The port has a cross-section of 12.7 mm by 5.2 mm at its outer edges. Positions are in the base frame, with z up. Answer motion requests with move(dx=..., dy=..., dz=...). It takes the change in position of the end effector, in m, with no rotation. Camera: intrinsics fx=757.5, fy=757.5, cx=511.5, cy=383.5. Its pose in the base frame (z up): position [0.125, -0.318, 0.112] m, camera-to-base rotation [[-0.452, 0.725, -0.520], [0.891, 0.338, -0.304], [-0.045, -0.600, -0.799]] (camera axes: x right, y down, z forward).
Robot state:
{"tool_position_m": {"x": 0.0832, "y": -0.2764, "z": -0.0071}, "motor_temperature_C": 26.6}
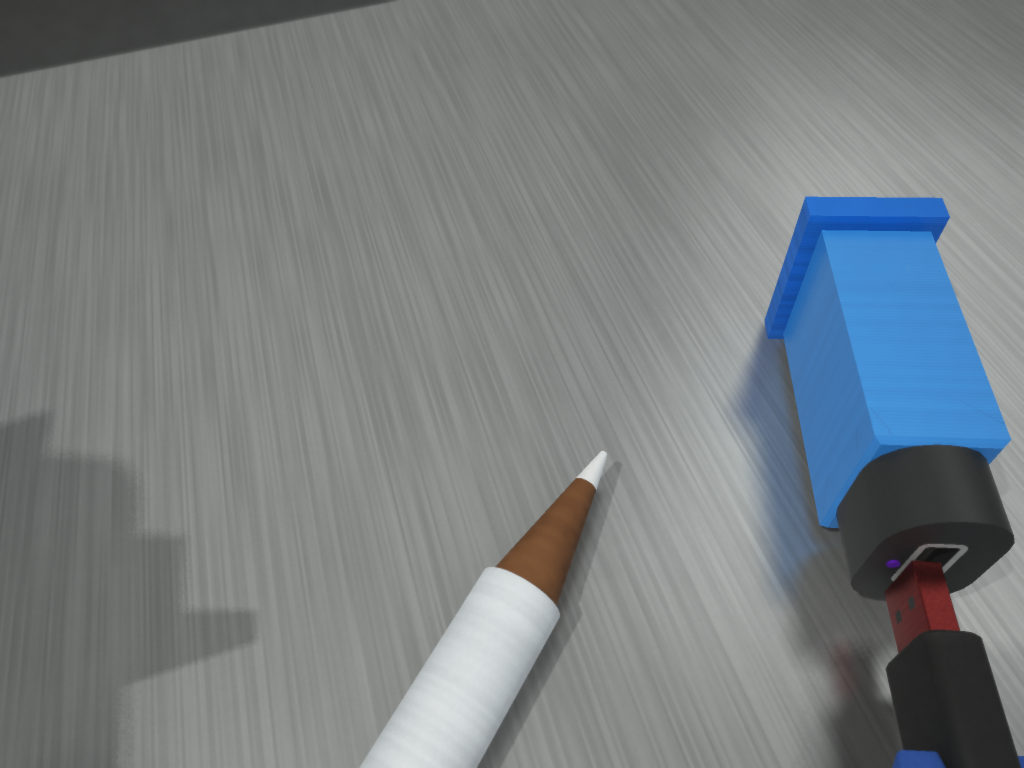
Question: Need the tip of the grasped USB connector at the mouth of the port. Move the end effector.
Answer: move(dx=-0.0020, dy=0.0014, dz=0.0022)
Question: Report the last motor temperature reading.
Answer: 26.6 C
